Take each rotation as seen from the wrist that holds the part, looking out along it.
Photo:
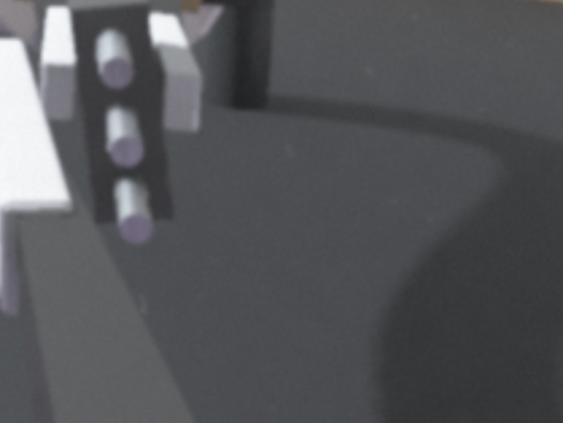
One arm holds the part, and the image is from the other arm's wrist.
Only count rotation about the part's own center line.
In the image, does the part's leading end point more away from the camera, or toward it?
Toward
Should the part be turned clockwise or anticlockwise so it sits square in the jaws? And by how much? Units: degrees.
10° anticlockwise
